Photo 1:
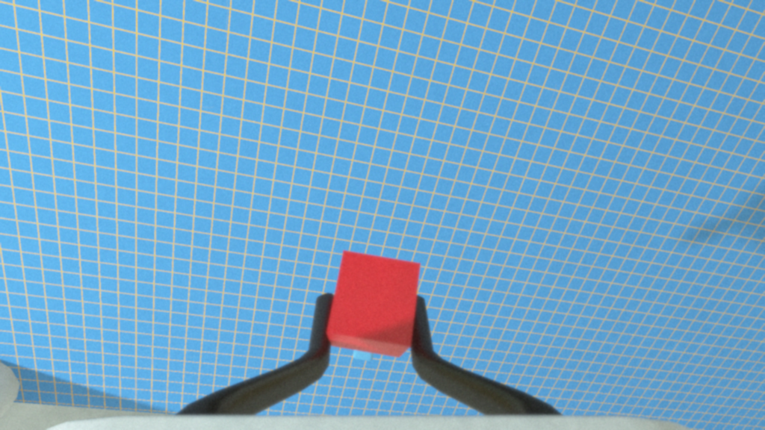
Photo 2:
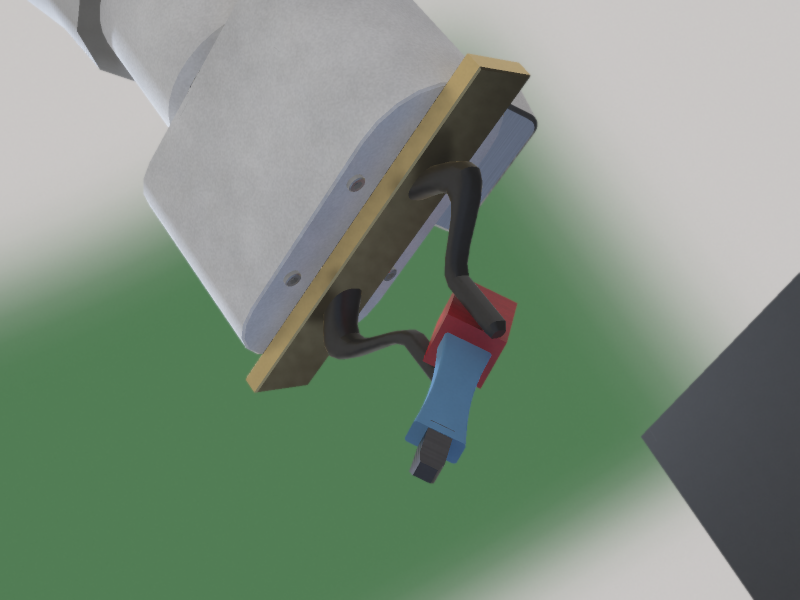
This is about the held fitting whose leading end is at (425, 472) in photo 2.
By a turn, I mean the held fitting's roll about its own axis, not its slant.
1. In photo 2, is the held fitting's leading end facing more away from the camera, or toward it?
Toward
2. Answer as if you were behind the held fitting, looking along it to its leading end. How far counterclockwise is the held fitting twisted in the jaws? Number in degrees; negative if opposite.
-9
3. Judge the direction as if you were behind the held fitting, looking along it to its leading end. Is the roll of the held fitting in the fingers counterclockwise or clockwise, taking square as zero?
Clockwise
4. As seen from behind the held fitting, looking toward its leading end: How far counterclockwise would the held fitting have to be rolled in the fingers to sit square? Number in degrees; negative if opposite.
+9
